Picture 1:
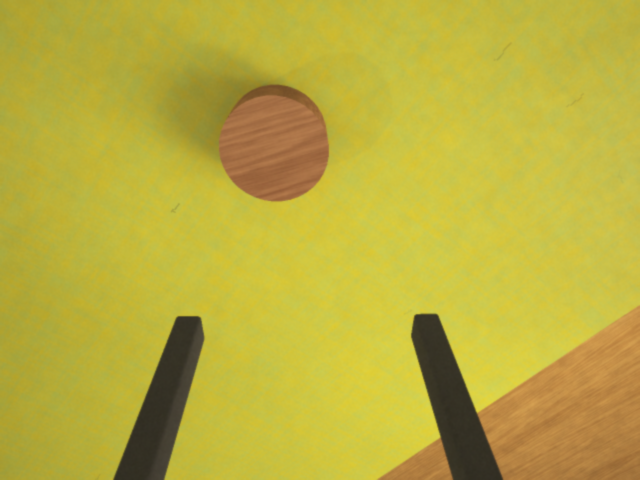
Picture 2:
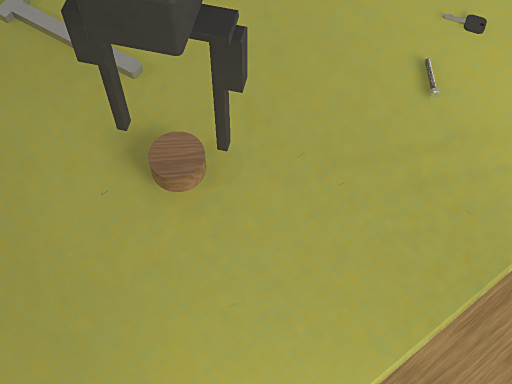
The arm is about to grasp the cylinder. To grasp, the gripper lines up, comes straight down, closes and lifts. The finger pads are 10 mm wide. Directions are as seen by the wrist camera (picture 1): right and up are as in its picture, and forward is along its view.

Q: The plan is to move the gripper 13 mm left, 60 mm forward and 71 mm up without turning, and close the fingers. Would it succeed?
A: Yes.
